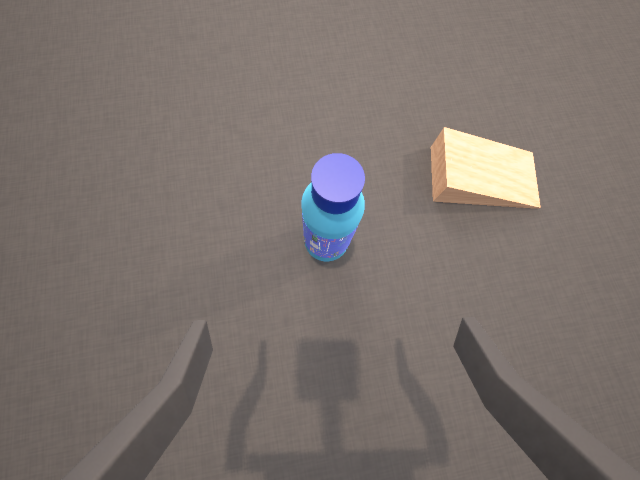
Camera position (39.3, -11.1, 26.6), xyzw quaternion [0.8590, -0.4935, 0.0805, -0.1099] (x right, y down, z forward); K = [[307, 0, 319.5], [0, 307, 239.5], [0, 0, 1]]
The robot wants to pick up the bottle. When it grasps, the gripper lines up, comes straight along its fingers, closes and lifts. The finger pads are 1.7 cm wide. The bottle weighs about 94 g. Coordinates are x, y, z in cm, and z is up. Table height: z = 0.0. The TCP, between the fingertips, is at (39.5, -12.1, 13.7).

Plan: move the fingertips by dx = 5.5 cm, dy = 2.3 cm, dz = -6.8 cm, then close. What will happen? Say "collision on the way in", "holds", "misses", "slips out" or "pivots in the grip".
slips out

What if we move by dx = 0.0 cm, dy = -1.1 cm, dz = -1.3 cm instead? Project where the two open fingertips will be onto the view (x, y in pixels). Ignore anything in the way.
(240, 348) and (466, 344)

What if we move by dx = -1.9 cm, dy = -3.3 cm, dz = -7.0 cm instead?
(274, 390) and (442, 387)

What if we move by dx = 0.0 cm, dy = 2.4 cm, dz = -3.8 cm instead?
(195, 310) and (384, 308)
